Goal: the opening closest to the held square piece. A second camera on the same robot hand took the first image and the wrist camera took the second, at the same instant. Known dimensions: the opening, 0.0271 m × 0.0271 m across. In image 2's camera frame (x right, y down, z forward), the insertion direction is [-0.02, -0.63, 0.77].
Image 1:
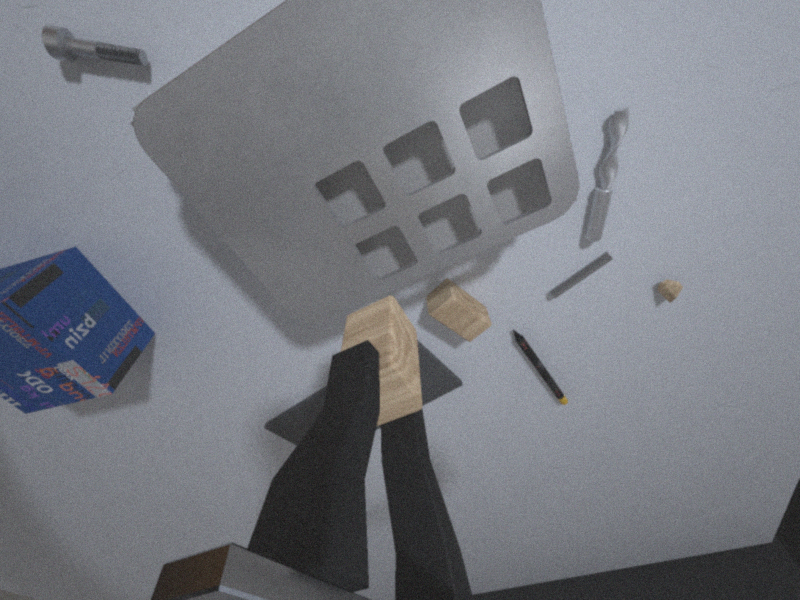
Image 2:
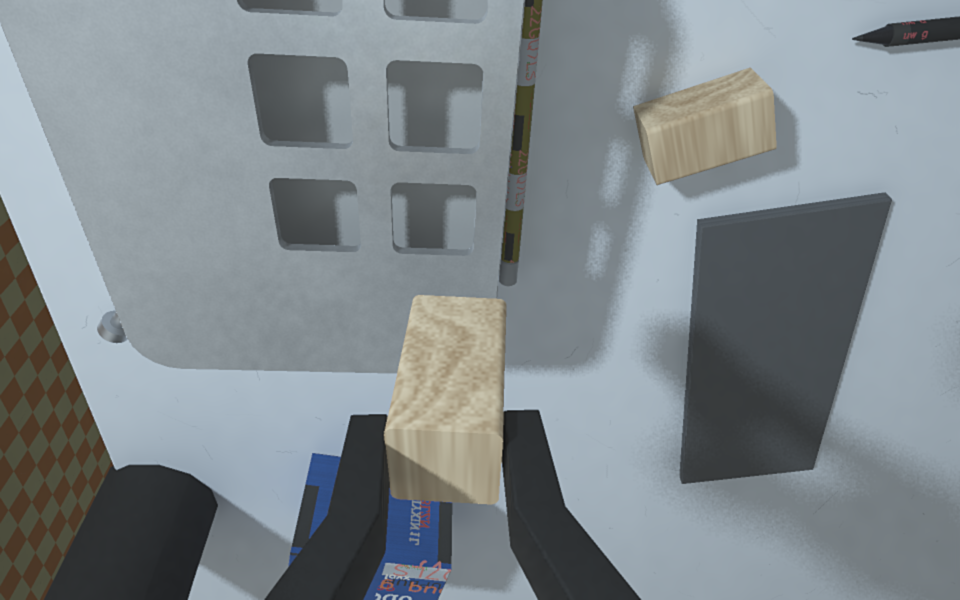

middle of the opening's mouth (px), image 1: (386, 254)
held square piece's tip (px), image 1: (382, 324)
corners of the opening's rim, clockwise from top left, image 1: (352, 245), (397, 223), (419, 263), (376, 282)
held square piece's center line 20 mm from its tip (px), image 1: (380, 353)
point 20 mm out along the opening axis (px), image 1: (386, 274)
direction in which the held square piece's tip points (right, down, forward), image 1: [-0.01, -0.55, 0.84]
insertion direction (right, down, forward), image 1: [-0.03, -0.61, 0.79]
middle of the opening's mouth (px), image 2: (433, 220)
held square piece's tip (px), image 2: (459, 332)
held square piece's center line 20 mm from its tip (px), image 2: (453, 384)
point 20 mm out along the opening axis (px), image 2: (431, 256)
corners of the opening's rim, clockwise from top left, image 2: (390, 182), (477, 185), (473, 256), (392, 253)
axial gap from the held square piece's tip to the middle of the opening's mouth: 45.6 mm
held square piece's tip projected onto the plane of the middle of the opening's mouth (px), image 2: (459, 240)
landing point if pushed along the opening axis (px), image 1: (382, 271)

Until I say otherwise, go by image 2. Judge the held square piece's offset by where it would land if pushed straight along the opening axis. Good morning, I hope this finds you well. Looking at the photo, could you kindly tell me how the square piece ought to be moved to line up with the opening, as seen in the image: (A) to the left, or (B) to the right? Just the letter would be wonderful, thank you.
A

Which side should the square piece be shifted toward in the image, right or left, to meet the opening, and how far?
Left, 8.9 mm

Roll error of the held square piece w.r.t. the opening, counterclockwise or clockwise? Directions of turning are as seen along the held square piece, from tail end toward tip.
counterclockwise

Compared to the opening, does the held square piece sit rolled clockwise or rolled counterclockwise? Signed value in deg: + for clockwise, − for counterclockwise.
-2

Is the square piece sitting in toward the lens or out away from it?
out

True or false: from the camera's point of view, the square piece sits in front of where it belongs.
False

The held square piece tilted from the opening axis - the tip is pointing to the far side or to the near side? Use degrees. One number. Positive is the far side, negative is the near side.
1

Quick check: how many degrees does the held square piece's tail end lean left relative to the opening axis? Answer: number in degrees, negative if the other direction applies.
4

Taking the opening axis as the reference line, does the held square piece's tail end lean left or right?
left

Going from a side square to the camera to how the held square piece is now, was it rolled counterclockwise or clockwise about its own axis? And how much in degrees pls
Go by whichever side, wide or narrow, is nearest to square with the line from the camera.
5° counterclockwise

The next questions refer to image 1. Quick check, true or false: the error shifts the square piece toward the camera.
False
